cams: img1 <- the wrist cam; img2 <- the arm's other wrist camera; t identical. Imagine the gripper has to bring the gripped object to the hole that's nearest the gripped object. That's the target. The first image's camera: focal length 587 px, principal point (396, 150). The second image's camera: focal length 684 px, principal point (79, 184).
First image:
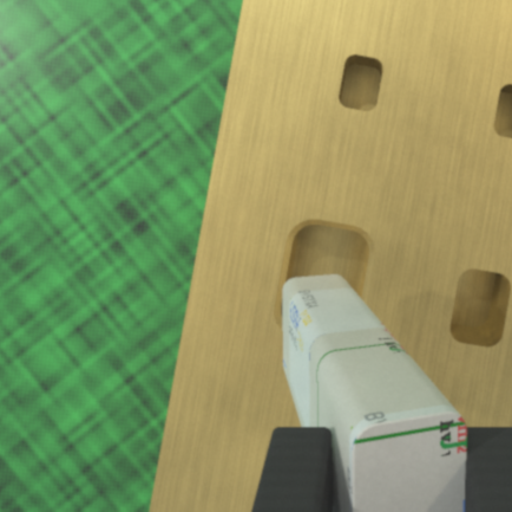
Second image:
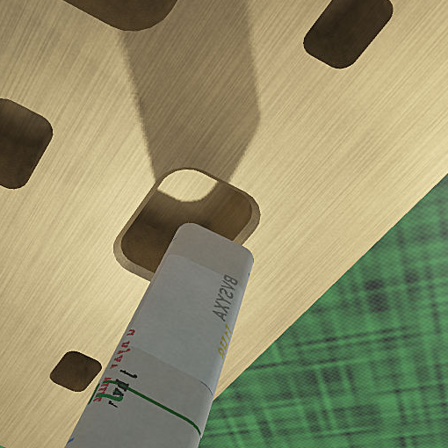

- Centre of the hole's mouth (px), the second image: (184, 234)
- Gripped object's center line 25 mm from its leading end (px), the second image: (171, 344)
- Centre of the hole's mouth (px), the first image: (324, 281)
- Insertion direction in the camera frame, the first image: [-0.06, 0.00, 1.00]
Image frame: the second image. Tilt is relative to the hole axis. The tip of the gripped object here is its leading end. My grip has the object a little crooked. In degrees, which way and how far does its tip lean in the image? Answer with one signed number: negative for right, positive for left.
-13°
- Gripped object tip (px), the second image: (197, 281)
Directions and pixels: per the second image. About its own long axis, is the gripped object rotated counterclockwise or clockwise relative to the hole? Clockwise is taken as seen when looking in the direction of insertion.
Counterclockwise
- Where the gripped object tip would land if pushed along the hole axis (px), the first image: (321, 301)
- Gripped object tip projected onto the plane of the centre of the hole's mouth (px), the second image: (197, 217)
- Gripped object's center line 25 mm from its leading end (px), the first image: (332, 357)
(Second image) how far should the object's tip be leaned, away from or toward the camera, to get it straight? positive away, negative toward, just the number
-8°
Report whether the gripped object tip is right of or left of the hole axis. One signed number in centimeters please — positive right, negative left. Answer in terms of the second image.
+0.35
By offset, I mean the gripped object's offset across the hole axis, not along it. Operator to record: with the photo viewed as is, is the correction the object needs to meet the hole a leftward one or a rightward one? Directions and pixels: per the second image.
Leftward
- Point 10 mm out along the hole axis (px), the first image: (322, 288)
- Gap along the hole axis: 2.61 cm
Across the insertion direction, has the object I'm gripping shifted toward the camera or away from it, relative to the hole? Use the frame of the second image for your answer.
It has shifted toward the camera.
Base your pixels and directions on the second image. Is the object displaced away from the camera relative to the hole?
No
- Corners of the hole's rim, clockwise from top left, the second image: (177, 164), (264, 209), (190, 295), (110, 256)
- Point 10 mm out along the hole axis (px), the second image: (183, 257)
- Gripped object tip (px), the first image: (314, 324)
